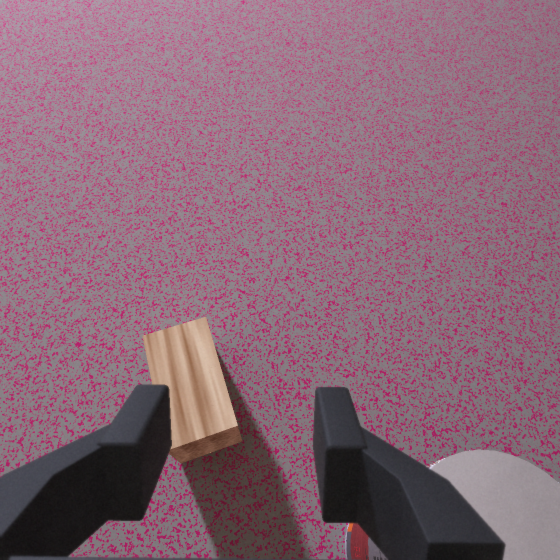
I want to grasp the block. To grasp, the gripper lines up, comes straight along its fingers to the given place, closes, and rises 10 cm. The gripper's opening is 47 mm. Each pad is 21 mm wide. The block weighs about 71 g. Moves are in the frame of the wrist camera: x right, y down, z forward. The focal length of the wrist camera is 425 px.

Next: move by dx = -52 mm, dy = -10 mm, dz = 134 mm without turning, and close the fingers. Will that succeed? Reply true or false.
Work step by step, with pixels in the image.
Open fingertips: (143, 334) and (216, 335)
Their height above the table: 27 mm
Way in: a finger hits the block at (210, 376).
Answer: false
